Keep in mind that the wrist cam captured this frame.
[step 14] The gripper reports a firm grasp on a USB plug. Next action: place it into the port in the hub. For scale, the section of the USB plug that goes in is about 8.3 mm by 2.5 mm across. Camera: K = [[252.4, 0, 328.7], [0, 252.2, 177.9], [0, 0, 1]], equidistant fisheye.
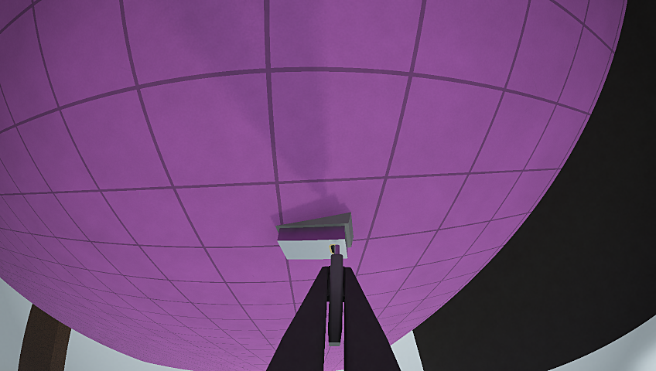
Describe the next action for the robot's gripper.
Roll the USB plug 7° counterclockwise, as seen from its tail end. Shift the USB plug 2 mm left and 7 mm away from the camera. Then guide it straight in.
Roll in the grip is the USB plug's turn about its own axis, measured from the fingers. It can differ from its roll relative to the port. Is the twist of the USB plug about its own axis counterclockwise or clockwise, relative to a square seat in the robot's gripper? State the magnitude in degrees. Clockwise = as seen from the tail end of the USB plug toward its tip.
Unclear from this view: probably between 4° clockwise and 24° counterclockwise. A closer look or another angle would help.
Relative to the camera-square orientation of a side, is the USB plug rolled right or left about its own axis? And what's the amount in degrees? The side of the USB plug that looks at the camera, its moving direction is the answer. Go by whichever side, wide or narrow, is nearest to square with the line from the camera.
Unclear from this view: probably between 5° left and 24° right. I'd look again from closer, or from another side.
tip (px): (337, 248)
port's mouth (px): (333, 249)
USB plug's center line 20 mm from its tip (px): (336, 284)
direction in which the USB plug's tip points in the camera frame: [0.04, -0.69, 0.73]
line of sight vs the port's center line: 60°
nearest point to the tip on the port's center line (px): (333, 254)
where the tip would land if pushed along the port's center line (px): (337, 242)
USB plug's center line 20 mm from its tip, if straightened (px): (336, 284)
